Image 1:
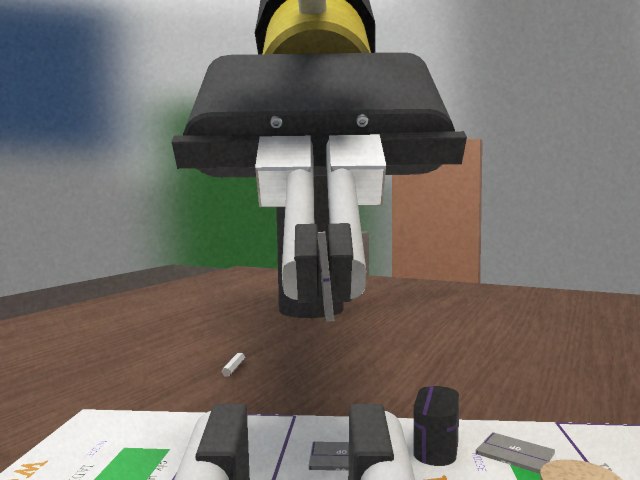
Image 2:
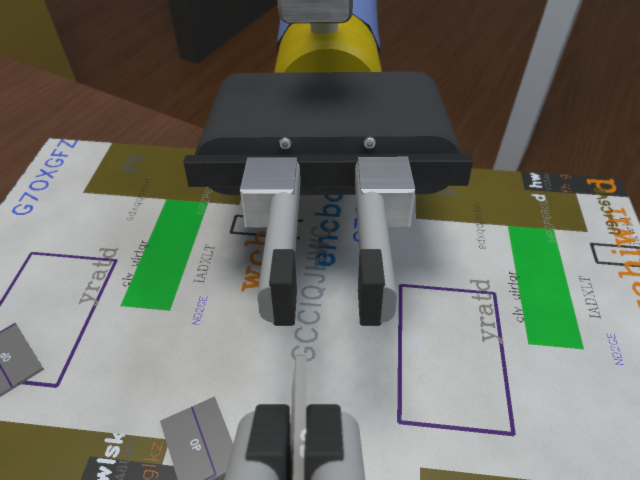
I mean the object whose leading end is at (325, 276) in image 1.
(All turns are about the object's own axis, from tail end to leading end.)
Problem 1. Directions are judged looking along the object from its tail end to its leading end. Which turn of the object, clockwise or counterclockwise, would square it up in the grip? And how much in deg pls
5° counterclockwise
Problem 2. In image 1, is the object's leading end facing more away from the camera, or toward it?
Toward
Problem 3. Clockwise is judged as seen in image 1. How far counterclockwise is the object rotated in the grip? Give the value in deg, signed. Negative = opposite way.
5
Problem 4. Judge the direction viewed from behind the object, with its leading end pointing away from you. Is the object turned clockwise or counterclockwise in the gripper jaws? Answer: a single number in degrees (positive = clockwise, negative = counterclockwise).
5
